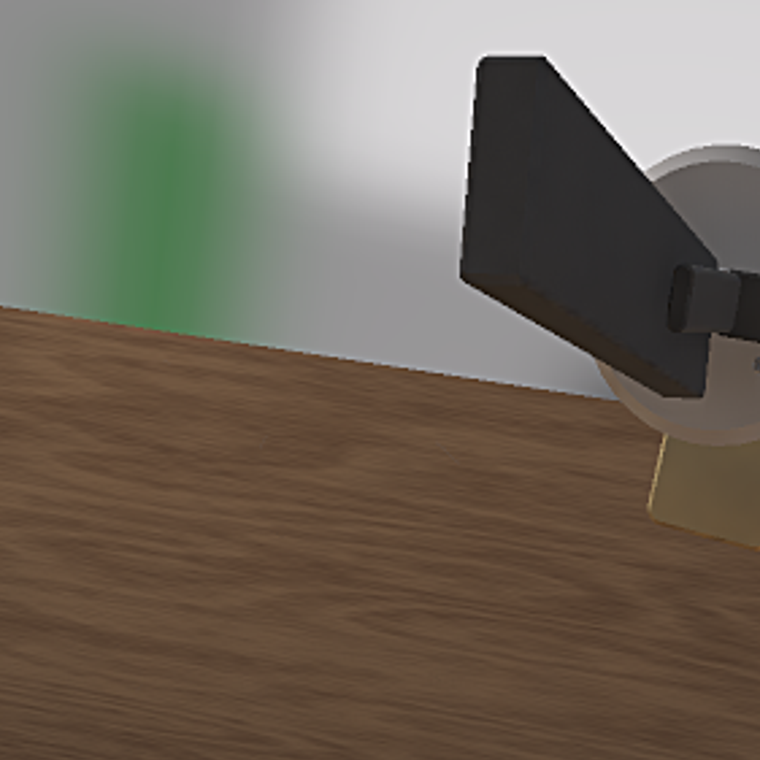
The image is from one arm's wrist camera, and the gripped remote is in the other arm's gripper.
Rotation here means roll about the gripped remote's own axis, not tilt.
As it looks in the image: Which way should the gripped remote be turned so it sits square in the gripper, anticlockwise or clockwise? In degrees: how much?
Clockwise, 7 degrees

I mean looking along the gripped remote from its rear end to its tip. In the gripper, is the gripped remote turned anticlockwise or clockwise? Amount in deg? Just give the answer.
Clockwise, 7 degrees

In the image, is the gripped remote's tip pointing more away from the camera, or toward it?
Toward

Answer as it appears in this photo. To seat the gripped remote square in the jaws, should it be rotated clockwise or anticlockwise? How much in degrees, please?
Clockwise, 7 degrees

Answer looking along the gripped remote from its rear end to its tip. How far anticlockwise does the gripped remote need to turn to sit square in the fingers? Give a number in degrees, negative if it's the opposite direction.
7
